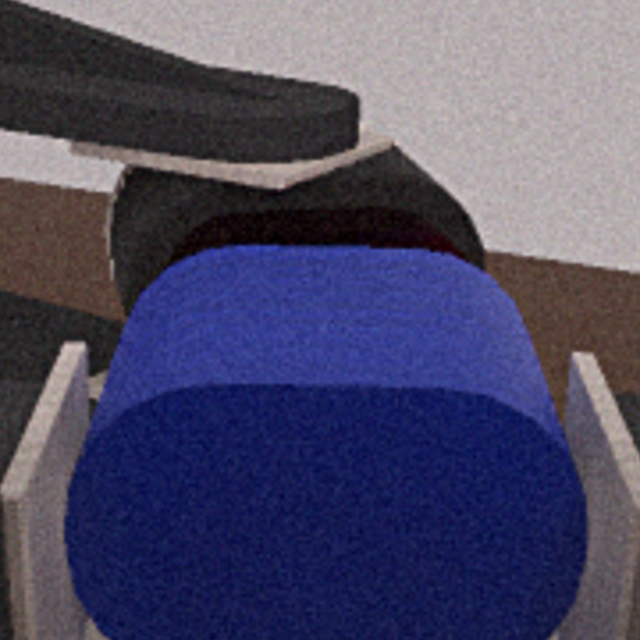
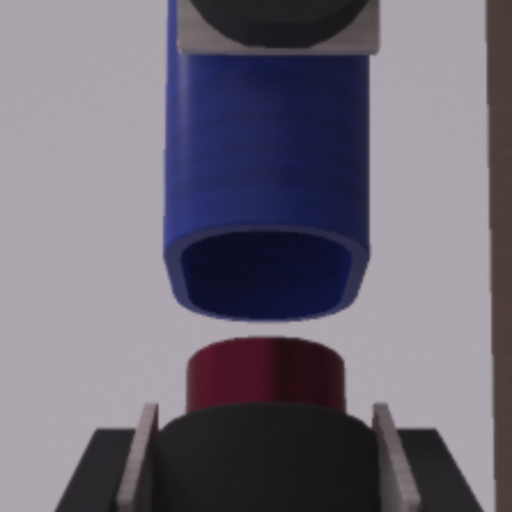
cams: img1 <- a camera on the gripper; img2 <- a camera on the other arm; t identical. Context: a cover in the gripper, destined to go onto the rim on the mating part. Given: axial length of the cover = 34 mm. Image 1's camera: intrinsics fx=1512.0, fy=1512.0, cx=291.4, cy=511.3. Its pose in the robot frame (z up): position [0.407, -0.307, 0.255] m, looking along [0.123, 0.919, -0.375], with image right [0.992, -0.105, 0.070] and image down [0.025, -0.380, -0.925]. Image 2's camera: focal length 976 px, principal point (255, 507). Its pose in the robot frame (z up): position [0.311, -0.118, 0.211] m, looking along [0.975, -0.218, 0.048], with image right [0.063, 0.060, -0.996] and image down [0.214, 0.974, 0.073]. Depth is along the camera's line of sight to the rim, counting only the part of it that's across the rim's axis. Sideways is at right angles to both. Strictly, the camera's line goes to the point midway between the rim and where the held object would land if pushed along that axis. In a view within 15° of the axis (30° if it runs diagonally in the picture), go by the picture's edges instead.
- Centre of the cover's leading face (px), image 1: (325, 376)
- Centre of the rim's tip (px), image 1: (328, 324)
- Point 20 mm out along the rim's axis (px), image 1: (374, 395)
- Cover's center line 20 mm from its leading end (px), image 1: (325, 466)
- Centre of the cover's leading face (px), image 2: (265, 280)
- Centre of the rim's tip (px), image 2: (265, 395)
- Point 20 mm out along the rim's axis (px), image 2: (264, 257)
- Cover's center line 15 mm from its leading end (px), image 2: (266, 168)
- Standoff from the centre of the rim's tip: 14.4 mm
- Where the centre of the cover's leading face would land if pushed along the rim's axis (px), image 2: (266, 383)
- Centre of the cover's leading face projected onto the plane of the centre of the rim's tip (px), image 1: (295, 326)
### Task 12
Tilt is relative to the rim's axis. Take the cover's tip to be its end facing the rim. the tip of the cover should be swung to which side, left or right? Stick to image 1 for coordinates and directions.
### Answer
left
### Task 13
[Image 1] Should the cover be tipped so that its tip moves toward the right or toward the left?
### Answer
Its tip should move toward the left.
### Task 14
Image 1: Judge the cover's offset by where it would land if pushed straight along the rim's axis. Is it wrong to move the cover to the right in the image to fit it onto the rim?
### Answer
No
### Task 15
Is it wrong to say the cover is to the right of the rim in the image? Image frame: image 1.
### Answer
Yes
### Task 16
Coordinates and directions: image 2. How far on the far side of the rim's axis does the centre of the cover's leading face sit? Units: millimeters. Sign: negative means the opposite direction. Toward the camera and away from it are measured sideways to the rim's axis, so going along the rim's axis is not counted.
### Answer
-3.4
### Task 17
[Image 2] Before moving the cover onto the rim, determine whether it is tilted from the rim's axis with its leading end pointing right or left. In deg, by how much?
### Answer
Left, 1°
